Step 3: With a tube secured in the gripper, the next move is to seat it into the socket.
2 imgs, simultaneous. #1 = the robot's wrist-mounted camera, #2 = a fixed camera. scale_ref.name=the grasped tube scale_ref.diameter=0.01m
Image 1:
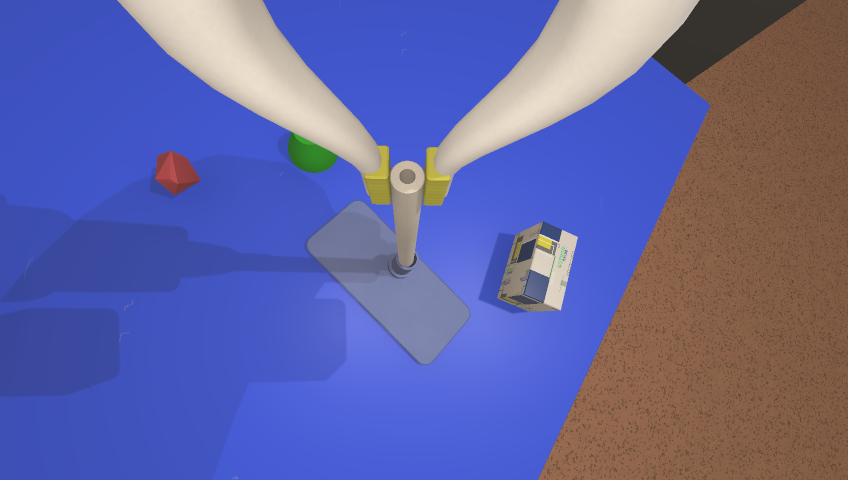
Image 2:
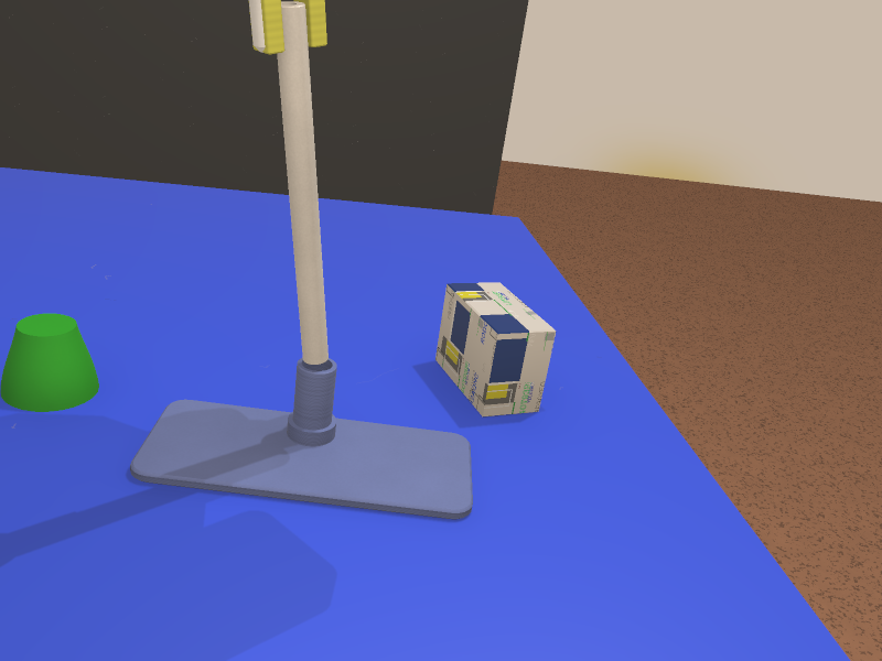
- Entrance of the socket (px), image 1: [407, 258]
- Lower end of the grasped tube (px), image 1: [406, 259]
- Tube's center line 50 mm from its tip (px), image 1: [406, 241]
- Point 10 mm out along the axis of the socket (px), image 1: [410, 255]
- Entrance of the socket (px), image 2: [317, 363]
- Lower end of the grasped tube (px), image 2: [315, 357]
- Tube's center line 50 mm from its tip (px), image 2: [307, 241]
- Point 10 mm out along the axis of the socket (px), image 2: [319, 341]
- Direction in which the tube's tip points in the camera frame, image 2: [-0.01, 0.86, 0.51]
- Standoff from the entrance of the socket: 4 mm
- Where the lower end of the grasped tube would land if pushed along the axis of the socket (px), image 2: [315, 365]
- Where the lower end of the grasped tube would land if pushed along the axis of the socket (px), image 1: [405, 259]
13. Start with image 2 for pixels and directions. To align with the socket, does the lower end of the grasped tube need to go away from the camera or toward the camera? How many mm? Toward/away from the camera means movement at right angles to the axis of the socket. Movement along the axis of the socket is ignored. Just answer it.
Away, 2 mm
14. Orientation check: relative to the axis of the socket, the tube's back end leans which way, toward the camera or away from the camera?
Toward
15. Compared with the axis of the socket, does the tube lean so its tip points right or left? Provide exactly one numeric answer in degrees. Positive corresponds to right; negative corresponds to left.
+8
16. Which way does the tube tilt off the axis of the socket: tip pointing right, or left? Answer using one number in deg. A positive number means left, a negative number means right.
-8
